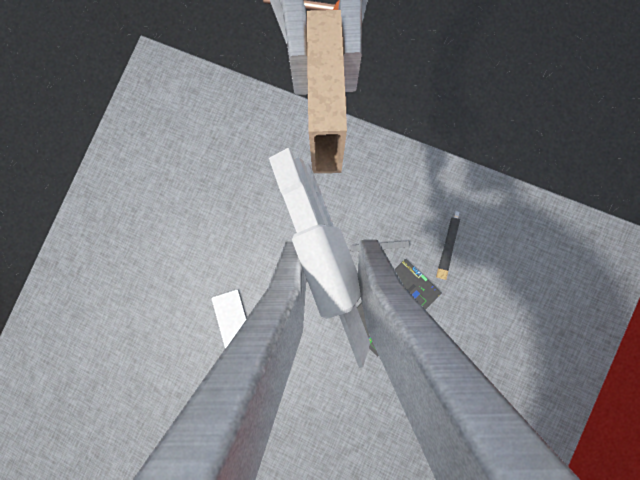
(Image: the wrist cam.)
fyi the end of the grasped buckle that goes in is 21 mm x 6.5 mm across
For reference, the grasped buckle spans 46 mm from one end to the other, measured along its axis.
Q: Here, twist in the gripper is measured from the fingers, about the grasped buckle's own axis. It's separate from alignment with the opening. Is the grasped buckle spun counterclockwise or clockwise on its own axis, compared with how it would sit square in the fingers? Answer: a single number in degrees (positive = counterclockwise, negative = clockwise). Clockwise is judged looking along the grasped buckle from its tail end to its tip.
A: 17
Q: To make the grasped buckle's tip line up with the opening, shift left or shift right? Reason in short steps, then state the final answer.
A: Tip at [291, 161], opening at [327, 155]
Gap along the axis ≈ 3.4 mm
Pushed straight in, it lands at [291, 152]
Its miss has a component of 35.6 px left
Scale that way ≈ 3.16 px/mm
Offset = 35.6 / 3.16 = 11.3 mm
=> Right
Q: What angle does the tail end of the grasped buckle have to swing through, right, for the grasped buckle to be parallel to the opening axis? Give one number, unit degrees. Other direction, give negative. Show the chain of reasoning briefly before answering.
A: Tip at [291, 161]
30 mm back along its center line: [326, 252]
If it were straight, that would be at [291, 257]
The difference has a component of 34.9 px right
At about 3.43 px/mm, that's 34.9 / 3.43 = 10.2 mm
Its tail end leans asin(10.2 / 30) = 20° that way, so its tip points left
=> -20
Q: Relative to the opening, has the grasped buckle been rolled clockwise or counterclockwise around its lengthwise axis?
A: Counterclockwise
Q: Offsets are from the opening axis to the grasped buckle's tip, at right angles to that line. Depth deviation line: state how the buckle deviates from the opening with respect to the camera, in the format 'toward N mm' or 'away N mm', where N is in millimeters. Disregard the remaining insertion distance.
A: toward 2.0 mm
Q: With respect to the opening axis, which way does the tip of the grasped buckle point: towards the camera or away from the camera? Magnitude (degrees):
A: 7° towards
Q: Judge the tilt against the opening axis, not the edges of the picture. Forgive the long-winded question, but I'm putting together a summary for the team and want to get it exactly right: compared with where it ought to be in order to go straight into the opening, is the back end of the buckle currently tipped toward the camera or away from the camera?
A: Away
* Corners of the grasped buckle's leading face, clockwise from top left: [268, 158], [288, 147], [310, 164], [293, 173]
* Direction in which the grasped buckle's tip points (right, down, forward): [-0.36, -0.93, 0.09]
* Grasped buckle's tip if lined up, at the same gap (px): [327, 164]
